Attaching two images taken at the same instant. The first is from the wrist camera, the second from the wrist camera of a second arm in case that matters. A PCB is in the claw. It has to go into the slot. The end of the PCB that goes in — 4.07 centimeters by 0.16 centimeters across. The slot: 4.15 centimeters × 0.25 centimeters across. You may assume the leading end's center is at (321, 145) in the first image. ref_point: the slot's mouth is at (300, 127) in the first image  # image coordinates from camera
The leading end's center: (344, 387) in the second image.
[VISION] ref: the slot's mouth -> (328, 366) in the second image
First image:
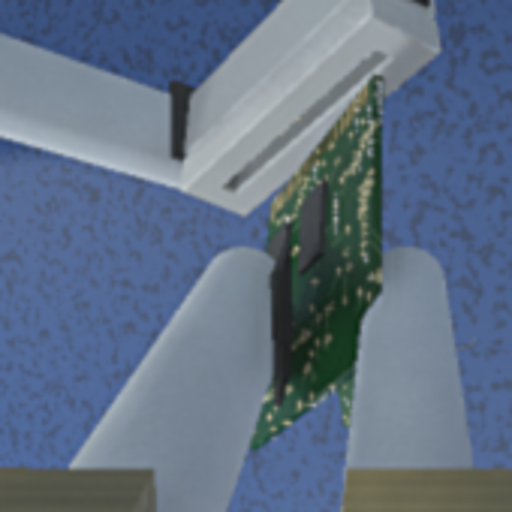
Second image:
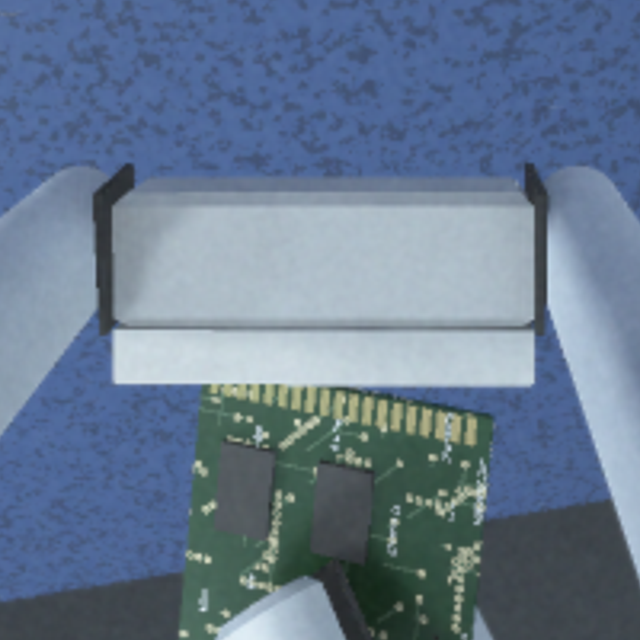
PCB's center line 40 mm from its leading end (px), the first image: (307, 390)
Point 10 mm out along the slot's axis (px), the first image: (300, 176)
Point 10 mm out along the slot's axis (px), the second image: (328, 441)
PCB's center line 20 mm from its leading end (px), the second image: (330, 532)
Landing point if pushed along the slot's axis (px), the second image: (344, 359)
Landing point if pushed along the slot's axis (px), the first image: (321, 127)
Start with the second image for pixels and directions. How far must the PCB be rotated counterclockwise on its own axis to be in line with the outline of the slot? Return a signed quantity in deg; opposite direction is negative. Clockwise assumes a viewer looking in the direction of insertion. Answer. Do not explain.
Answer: -13
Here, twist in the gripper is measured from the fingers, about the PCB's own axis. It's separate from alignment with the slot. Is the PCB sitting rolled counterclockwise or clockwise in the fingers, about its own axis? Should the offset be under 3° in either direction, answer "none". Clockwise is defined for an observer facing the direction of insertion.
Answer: Clockwise
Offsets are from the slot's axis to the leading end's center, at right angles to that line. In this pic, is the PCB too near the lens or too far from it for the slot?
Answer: Too far
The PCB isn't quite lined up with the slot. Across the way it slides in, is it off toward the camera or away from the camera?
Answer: away
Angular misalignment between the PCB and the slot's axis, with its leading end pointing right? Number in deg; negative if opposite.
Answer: 6
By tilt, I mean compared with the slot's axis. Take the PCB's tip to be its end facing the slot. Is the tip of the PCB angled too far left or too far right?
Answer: Too far right
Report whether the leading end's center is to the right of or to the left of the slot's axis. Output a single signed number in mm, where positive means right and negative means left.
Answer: 2.2
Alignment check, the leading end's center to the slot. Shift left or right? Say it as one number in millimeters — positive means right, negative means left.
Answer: -2.2
